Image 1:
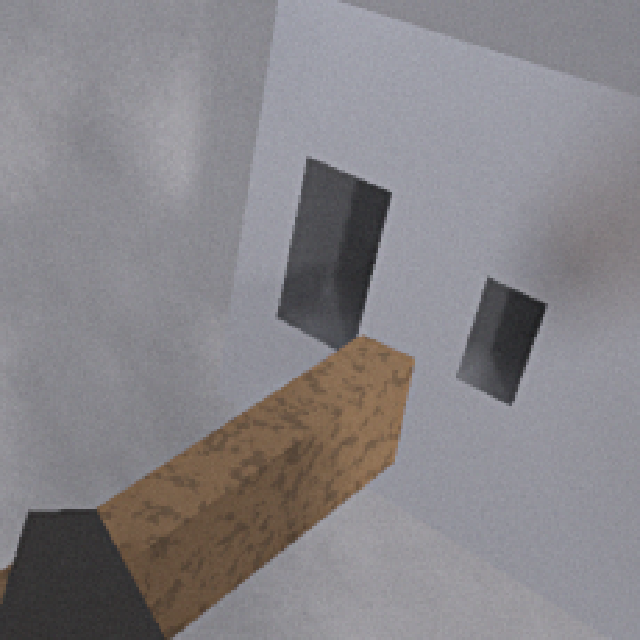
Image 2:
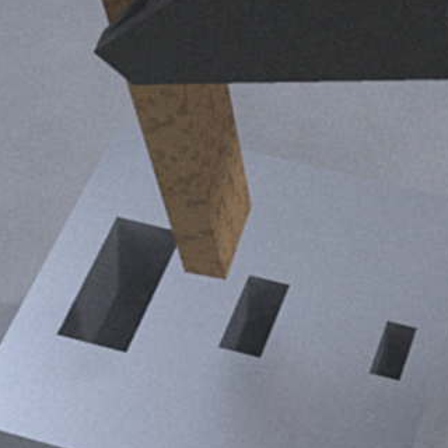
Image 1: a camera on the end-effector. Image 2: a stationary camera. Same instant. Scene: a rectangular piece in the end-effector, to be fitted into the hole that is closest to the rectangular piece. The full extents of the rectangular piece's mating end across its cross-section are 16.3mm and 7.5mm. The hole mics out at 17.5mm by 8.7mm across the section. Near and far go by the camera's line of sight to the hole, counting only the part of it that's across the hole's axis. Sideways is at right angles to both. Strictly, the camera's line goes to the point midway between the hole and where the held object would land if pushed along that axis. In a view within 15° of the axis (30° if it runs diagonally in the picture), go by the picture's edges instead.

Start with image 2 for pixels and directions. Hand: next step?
Twist the rectangular piece 4° clockwise, as seen from its rear end. Move the rectangular piece 3.3 mm right and 2.0 mm towards the camera. Then slide it straight in.
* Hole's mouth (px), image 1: (499, 342)
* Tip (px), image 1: (378, 399)
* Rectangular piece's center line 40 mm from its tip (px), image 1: (170, 549)
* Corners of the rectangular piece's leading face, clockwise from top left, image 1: (362, 334), (415, 358), (394, 462), (345, 436)
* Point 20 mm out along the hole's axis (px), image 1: (422, 401)
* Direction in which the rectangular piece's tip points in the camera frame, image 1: [0.74, -0.36, 0.57]
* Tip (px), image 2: (218, 238)
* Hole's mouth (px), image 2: (254, 315)
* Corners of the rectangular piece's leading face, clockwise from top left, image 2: (211, 199), (251, 206), (225, 279), (184, 272)
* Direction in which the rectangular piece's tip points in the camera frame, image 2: [0.02, 0.49, 0.87]
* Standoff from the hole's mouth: 24.1 mm
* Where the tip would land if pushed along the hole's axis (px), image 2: (236, 310)
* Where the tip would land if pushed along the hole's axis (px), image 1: (474, 330)
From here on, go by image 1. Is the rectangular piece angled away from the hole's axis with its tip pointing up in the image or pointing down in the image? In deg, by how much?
0°
